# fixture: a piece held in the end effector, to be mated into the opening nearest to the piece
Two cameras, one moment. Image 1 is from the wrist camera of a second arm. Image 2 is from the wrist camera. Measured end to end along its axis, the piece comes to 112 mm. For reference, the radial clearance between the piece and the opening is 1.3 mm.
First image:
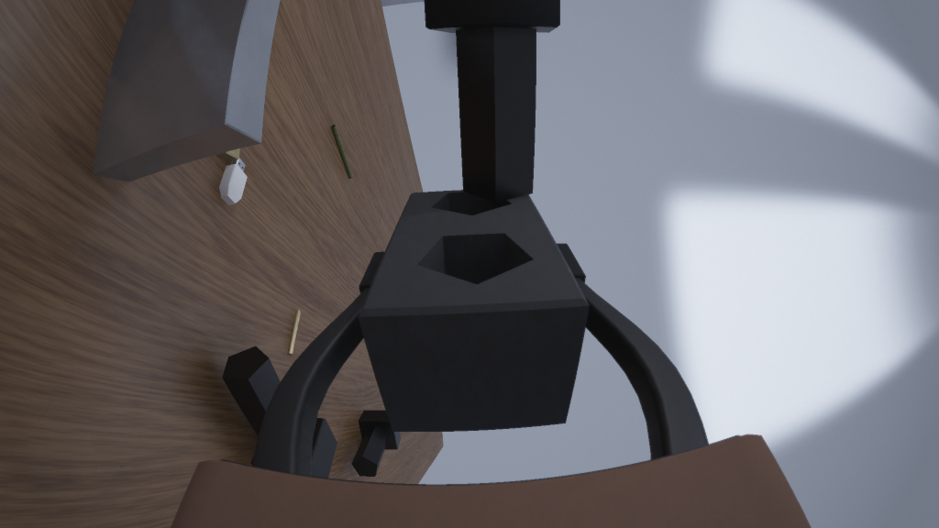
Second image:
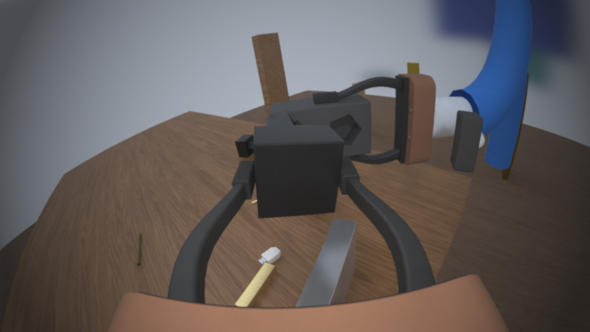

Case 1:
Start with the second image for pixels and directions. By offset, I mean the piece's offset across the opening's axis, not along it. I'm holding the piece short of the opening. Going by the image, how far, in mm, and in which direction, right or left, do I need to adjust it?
13.2 mm, right
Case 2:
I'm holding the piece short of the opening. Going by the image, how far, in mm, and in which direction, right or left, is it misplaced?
13.2 mm, left
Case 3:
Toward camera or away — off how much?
12.7 mm toward the camera.
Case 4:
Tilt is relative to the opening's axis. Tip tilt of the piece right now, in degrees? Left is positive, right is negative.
+6°
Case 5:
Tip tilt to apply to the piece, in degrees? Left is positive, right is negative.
-6°
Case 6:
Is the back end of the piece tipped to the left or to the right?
right
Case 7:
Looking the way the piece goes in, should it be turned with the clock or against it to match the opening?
Against it
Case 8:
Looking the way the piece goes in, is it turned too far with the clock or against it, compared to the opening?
With it
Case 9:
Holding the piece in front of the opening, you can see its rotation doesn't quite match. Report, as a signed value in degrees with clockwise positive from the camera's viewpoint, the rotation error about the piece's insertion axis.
+9 degrees
